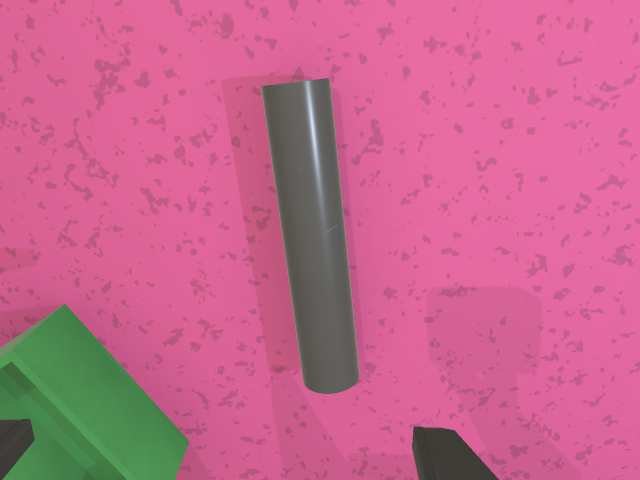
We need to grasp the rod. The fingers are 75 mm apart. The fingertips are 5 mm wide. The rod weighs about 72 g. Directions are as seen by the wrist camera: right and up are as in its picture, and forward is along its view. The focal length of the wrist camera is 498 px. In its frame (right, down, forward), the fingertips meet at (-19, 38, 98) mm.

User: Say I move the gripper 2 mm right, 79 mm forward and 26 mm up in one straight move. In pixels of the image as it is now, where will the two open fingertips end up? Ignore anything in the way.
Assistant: (166, 270) and (376, 273)

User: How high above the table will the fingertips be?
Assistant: 55 mm

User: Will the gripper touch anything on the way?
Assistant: No.

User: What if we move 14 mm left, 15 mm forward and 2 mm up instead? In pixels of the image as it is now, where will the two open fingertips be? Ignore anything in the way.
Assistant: (8, 393) and (336, 399)

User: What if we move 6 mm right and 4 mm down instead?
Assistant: (64, 447) and (443, 454)

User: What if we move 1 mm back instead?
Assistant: (29, 431) and (413, 438)

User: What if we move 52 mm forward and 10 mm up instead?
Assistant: (133, 329) and (379, 332)

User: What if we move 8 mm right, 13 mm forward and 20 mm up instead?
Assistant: (102, 318) and (437, 323)
